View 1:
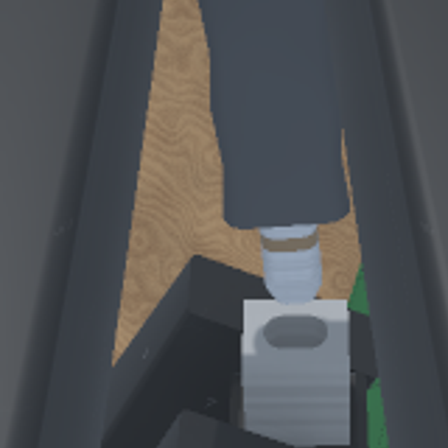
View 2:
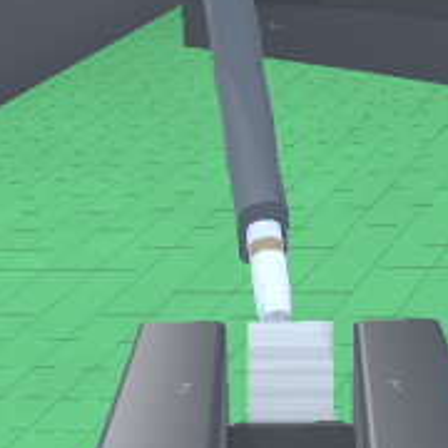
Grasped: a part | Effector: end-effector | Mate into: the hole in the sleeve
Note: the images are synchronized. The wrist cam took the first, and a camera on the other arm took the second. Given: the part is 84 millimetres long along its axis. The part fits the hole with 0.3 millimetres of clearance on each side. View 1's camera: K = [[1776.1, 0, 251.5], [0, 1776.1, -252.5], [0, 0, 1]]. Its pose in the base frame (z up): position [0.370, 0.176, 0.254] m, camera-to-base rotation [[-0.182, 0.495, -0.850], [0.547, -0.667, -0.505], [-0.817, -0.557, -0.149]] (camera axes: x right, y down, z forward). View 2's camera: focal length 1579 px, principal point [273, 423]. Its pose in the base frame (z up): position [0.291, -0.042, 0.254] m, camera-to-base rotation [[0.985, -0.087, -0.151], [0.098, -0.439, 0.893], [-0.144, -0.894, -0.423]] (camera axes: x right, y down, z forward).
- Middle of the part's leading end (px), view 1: [295, 295]
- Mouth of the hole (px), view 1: [295, 331]
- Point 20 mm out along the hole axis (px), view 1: [289, 141]
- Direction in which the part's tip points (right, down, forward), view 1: [0.09, 0.92, 0.38]
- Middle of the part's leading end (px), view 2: [276, 319]
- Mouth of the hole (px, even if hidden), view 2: [290, 349]
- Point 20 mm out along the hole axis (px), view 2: [287, 153]
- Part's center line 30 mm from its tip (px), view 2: [233, 31]
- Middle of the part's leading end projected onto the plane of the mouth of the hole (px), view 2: [276, 349]
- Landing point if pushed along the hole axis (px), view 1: [296, 321]
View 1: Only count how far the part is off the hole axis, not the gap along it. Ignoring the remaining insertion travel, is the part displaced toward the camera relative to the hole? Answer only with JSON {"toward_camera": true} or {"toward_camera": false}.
{"toward_camera": false}
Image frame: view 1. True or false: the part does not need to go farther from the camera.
True
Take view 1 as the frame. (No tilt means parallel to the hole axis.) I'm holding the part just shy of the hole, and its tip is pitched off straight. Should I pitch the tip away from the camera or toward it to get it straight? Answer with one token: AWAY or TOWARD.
AWAY
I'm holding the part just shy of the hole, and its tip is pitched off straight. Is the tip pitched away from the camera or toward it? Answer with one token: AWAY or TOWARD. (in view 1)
TOWARD
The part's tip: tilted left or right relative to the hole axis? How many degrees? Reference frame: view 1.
Right, 3°
